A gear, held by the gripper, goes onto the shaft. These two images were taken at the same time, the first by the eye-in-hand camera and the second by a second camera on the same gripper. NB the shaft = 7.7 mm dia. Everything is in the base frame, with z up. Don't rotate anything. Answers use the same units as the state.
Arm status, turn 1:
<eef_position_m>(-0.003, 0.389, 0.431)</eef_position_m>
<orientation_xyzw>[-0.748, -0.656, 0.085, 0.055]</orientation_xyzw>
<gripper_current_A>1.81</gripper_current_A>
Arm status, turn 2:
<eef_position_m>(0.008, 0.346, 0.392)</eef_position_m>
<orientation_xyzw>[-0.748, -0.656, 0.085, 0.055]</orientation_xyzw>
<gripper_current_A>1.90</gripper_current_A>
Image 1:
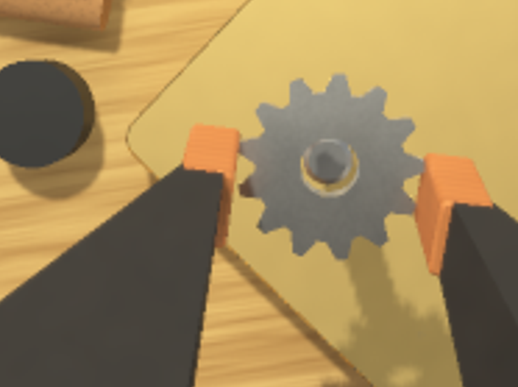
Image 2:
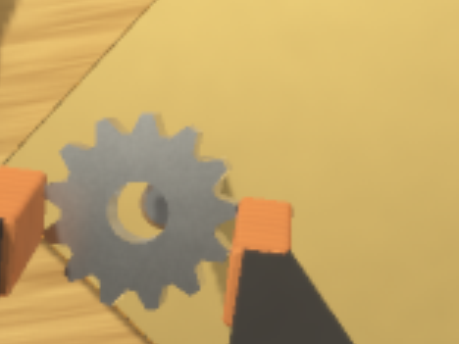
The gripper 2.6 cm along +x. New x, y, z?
(0.034, 0.346, 0.392)
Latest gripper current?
1.90 A
